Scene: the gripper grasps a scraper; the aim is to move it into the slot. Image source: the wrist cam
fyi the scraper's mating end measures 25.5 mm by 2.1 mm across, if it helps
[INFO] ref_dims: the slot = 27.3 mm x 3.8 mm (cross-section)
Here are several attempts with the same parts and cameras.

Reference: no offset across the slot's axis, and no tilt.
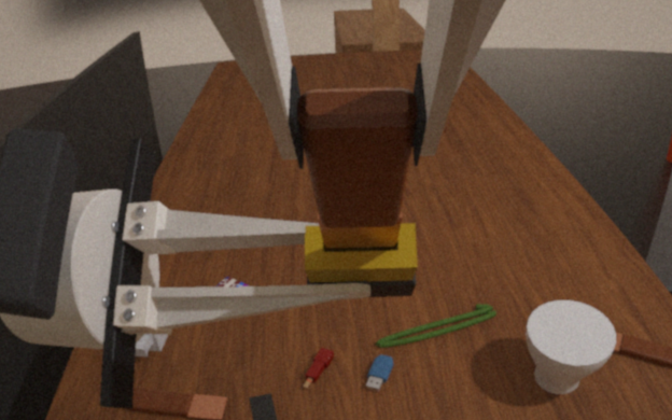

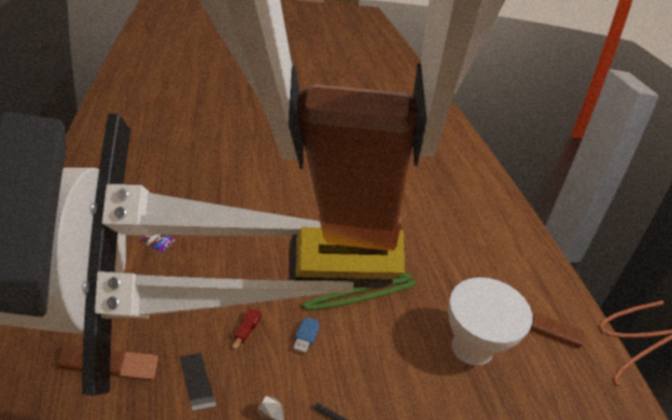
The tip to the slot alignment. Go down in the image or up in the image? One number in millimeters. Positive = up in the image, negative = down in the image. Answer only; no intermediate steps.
0.8
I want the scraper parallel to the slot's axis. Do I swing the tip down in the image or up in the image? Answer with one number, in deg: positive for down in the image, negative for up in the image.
-6
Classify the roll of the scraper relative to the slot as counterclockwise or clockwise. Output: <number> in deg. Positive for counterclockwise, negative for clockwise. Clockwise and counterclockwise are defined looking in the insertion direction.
-8

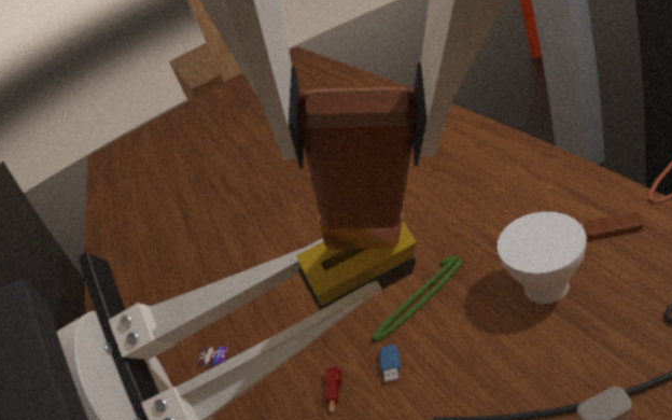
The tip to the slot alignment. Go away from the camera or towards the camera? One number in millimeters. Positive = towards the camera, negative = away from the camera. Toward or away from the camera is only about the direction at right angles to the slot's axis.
0.4
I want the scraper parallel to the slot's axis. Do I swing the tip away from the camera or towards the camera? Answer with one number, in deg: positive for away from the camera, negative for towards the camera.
0
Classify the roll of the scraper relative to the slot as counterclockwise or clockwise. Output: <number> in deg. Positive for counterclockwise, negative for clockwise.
-28
